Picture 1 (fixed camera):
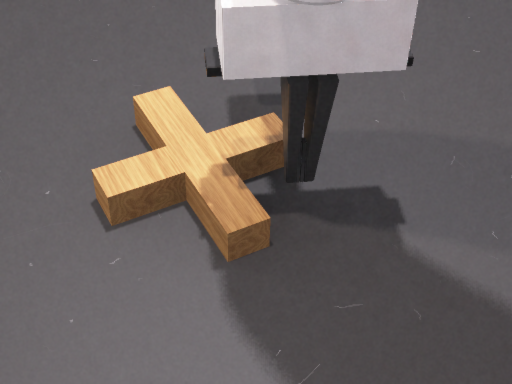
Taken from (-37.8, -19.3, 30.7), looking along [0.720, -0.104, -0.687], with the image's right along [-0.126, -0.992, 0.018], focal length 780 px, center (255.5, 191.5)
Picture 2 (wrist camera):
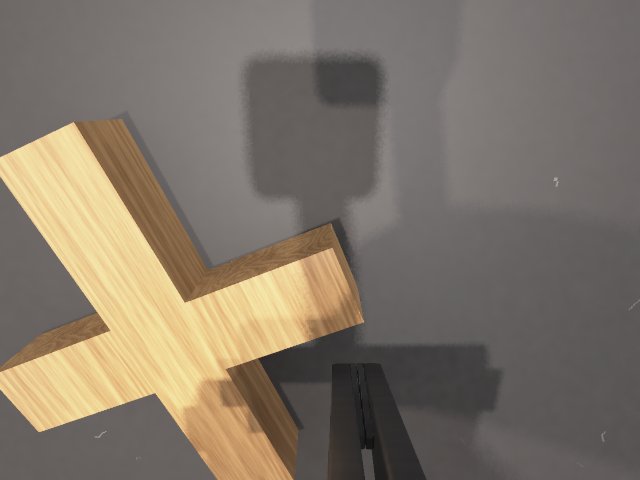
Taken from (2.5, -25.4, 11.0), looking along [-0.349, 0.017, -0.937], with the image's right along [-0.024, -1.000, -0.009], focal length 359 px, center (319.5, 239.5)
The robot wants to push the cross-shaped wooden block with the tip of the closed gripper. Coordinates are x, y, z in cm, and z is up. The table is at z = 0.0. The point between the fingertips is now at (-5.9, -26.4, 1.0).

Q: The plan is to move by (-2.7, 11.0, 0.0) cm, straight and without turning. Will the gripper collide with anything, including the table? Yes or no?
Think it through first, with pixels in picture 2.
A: Path of the gripper's tip: (356, 367) to (59, 430)
Height above the table: 1.0 cm to 1.0 cm
After 2.5 cm, a finger hits the cross-shaped wooden block at (255, 418).
Answer: Yes

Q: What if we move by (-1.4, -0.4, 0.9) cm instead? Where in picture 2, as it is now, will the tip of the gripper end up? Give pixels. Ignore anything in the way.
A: (368, 419)
